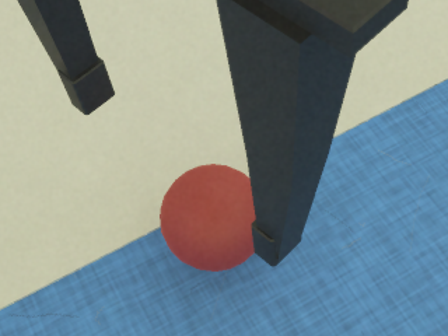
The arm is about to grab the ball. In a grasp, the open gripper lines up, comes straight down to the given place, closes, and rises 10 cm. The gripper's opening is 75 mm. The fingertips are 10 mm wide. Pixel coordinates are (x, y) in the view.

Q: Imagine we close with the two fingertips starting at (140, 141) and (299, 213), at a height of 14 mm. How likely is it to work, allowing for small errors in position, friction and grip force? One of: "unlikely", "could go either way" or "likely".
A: unlikely
